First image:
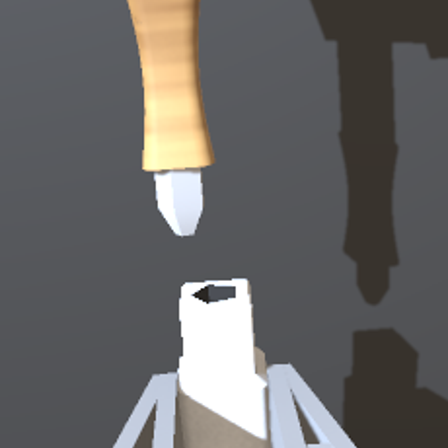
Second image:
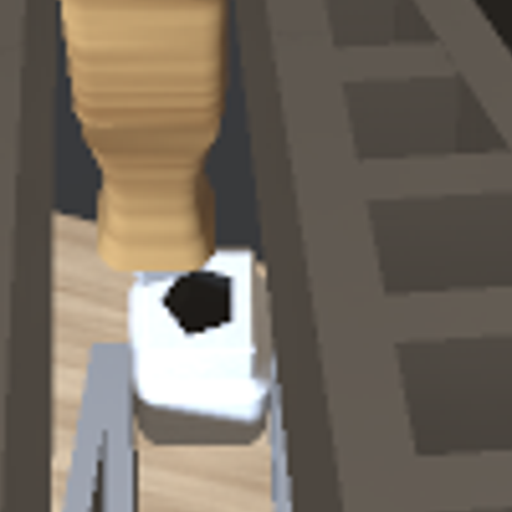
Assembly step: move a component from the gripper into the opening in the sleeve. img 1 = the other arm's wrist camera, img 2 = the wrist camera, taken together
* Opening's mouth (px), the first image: (215, 293)
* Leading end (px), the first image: (185, 233)
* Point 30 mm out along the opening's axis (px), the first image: (194, 65)
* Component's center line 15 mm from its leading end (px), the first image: (175, 117)
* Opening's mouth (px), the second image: (199, 299)
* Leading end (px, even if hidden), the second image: (158, 265)
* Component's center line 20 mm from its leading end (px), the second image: (153, 168)
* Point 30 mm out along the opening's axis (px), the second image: (196, 181)
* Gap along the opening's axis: 8.6 mm
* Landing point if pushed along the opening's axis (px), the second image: (161, 295)
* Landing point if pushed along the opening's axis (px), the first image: (191, 293)
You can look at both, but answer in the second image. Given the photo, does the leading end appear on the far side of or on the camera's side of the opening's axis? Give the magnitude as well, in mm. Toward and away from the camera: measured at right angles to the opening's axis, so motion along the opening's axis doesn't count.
0.6 mm to the far side
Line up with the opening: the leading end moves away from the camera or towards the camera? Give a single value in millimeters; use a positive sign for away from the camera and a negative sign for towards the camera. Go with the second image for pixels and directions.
-0.6
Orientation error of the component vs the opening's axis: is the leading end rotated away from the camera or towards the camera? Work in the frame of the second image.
Towards
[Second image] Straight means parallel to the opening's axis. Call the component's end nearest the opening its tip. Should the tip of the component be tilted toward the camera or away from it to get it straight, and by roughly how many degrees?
Away from the camera, 3°
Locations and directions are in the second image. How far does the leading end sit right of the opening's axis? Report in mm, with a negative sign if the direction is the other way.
-3.1
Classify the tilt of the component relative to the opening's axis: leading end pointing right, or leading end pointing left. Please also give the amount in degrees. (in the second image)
1 deg left
